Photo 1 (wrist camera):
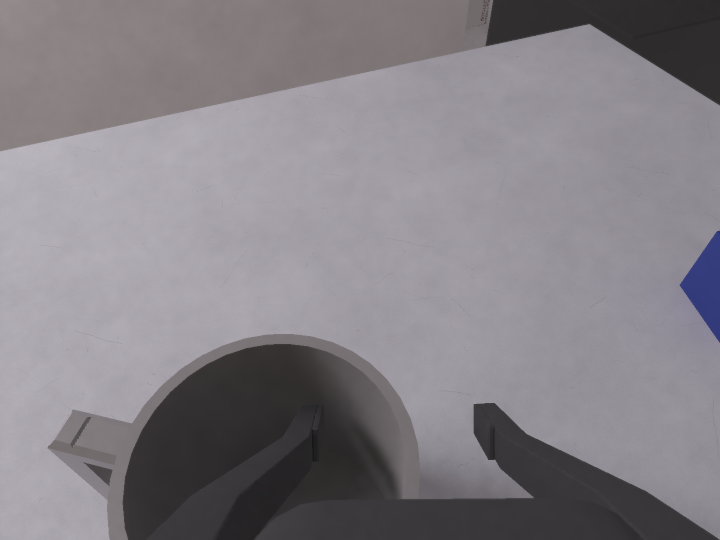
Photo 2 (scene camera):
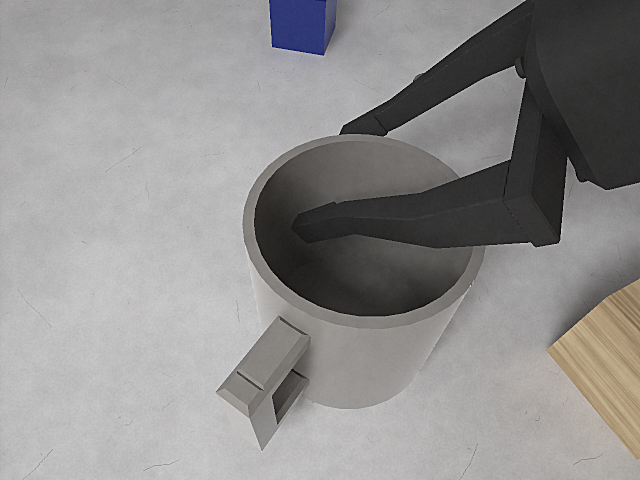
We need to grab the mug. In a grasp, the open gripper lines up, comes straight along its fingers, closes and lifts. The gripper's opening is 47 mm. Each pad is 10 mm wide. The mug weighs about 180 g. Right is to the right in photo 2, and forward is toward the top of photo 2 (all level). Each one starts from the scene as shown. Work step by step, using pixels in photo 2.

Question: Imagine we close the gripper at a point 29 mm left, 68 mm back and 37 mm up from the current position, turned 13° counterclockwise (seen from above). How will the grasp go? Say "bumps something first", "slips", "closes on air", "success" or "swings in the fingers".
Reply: Open fingertips: [196, 363] and [244, 206]
Their height above the table: 87 mm
Way in: clear.
Between the pads: nothing. They close 8 mm to the side of it.
Answer: closes on air

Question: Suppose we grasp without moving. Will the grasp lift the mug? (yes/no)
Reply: Open fingertips: [305, 222] and [345, 143]
Their height above the table: 49 mm
Way in: clear.
The fingers overlap it by 44 mm from their tips.
Width at the pads: 12 mm
Once gripped, the pads press on it about 10° from head-on.
Weight: about 180 g
Center of mass: [343, 298]
The pads can hold that.
Answer: yes

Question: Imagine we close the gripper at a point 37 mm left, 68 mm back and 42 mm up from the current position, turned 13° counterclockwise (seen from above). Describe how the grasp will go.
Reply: Open fingertips: [153, 352] and [211, 193]
Their height above the table: 92 mm
Way in: clear.
Between the pads: nothing. They close 15 mm to the side of it.
Answer: The fingers miss it, and close on air.

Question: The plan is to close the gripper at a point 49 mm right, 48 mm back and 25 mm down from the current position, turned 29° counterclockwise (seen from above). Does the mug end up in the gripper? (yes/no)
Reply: Open fingertips: [431, 264] and [466, 371]
Their height above the table: 24 mm
Way in: a finger hits the mug at [425, 260].
Answer: no

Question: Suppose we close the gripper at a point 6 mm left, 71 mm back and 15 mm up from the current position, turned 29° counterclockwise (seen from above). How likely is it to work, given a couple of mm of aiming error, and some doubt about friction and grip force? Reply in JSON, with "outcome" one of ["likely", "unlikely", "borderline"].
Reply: Open fingertips: [300, 258] and [321, 405]
Their height above the table: 64 mm
Way in: clear.
The fingers overlap it by 24 mm from their tips.
Width at the pads: 11 mm
Once gripped, the pads press on it about 5° from head-on.
Weight: about 180 g
Center of mass: [343, 298]
The pads can hold that.
Answer: {"outcome": "likely"}
